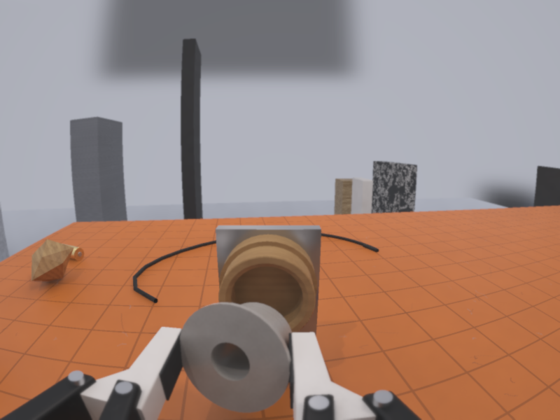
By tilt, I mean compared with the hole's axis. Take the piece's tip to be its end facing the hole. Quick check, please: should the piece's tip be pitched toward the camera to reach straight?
Yes
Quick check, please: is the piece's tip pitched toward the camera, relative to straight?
No
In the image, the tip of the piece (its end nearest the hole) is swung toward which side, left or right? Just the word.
right
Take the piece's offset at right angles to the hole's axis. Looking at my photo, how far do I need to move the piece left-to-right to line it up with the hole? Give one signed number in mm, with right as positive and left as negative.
+2 mm
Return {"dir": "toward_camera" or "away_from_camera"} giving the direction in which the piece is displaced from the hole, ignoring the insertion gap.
{"dir": "away_from_camera"}
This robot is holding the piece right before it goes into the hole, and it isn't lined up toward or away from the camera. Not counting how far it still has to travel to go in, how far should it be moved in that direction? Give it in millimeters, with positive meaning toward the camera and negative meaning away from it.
+7 mm
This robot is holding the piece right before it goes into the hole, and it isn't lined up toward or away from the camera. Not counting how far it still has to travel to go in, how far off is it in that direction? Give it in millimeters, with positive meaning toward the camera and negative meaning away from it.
-7 mm
